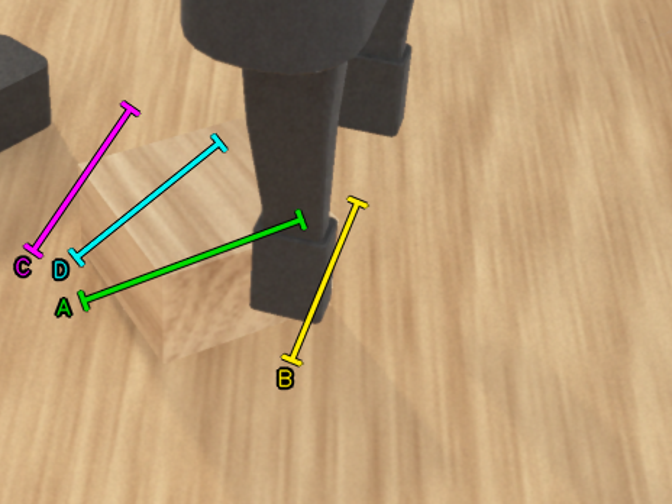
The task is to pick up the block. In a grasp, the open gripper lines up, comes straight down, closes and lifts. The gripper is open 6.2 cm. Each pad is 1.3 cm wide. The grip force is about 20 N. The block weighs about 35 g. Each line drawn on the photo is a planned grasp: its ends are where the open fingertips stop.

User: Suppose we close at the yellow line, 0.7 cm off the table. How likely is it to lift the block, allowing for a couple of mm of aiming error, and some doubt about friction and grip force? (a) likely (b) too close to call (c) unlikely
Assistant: c
